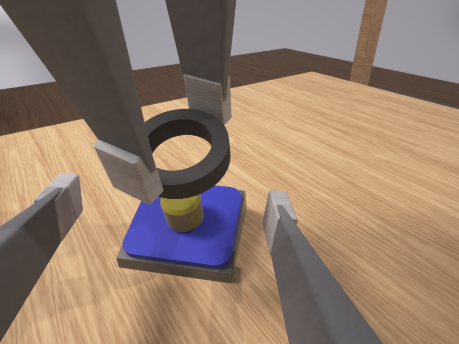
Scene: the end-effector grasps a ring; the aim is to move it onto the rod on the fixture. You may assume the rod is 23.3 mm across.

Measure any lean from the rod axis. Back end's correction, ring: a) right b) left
a

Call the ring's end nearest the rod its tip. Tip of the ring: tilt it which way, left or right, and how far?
2.8° to the left

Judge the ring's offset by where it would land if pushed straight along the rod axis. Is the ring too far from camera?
No

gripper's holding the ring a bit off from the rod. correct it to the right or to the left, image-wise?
to the left

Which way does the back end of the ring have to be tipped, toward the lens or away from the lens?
Away from the lens
